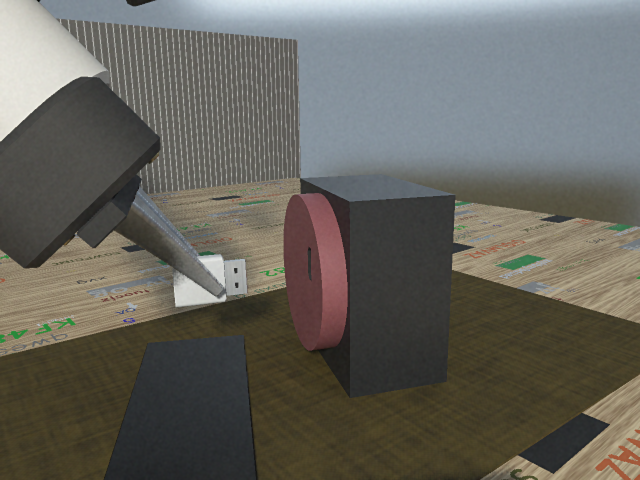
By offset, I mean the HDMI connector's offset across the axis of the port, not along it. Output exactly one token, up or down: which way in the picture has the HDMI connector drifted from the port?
down
